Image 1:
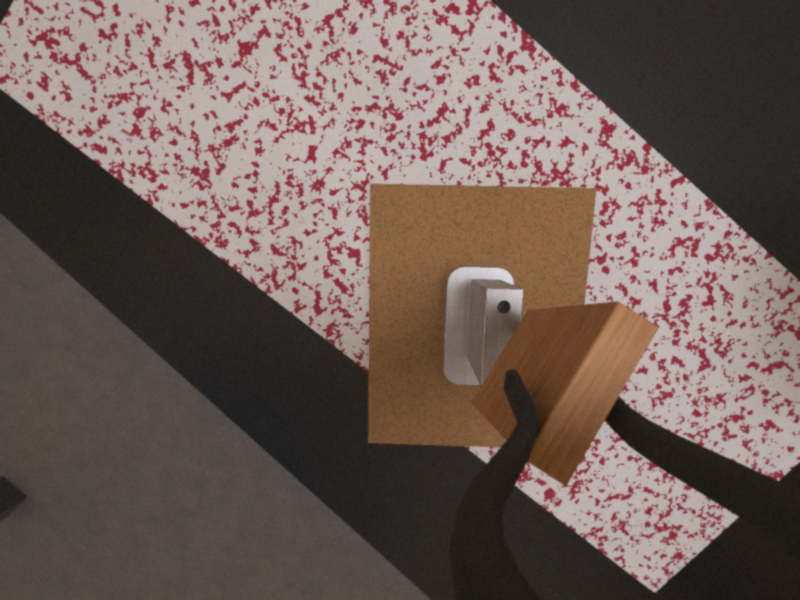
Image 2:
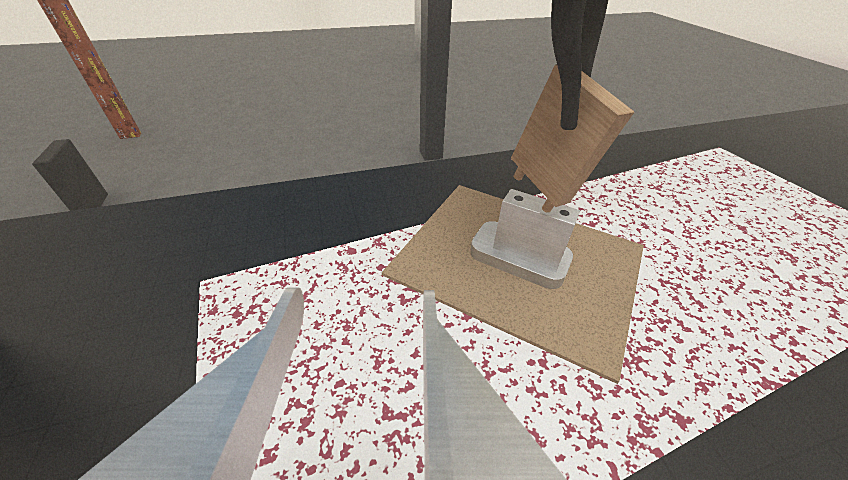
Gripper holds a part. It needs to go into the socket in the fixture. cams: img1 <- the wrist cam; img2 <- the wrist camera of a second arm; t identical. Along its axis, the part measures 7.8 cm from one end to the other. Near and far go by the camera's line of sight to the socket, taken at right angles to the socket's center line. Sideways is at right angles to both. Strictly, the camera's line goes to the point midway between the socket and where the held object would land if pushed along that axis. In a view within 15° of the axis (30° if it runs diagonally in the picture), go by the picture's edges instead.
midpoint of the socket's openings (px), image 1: (501, 339)
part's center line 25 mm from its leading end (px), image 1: (521, 367)
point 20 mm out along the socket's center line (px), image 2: (548, 181)
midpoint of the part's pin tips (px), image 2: (531, 193)

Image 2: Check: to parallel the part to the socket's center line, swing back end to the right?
no

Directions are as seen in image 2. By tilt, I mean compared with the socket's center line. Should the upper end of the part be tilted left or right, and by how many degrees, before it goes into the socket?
Left, 12 degrees
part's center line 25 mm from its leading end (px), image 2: (547, 165)

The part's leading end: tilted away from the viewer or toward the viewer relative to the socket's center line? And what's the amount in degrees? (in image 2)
4° away

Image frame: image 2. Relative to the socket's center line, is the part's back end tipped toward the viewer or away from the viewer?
toward
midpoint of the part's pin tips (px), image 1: (503, 360)

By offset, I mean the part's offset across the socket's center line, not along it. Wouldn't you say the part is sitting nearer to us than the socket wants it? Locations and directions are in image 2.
No

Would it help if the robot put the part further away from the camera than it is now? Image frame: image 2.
No

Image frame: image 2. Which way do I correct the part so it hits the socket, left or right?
right

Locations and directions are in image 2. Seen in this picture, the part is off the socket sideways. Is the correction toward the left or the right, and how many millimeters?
Toward the right, 8.5 mm

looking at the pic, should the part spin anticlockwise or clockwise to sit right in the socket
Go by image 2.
anticlockwise

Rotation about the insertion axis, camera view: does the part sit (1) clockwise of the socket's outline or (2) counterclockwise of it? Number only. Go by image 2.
1
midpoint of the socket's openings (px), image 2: (541, 205)
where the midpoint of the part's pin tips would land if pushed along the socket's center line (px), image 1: (499, 356)

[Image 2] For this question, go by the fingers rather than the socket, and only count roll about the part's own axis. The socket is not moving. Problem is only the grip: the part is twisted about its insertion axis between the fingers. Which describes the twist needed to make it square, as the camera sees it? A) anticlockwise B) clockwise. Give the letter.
A
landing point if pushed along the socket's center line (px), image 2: (529, 201)
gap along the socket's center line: 6.8 mm
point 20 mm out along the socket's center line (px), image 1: (512, 351)
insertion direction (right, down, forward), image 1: [0.02, -0.16, 0.99]
